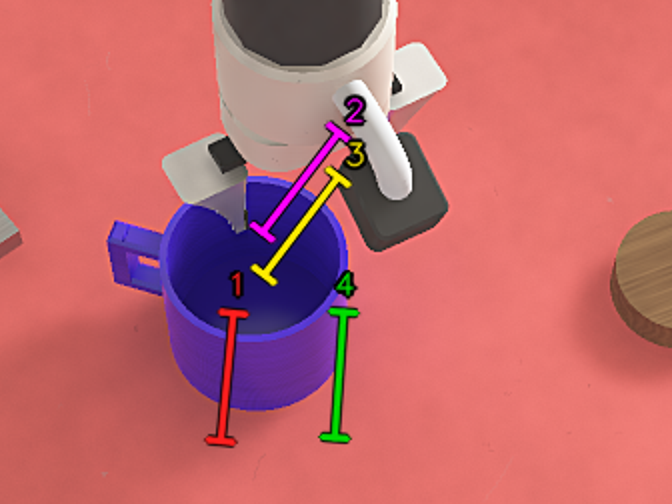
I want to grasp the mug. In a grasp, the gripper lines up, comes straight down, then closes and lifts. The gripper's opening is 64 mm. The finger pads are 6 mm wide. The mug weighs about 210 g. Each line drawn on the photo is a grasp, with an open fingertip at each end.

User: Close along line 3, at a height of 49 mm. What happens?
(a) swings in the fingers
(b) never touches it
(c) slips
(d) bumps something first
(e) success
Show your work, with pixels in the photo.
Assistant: Open fingertips: (264, 274) and (338, 177)
Way in: clear.
The fingers overlap it by 27 mm from their tips.
Width at the pads: 3 mm
Once gripped, the pads press on it head-on.
Weight: about 210 g
Center of mass: (245, 298), 44 mm horizontally from the middle of where it's gripped
The pads can hold that.
Answer: e
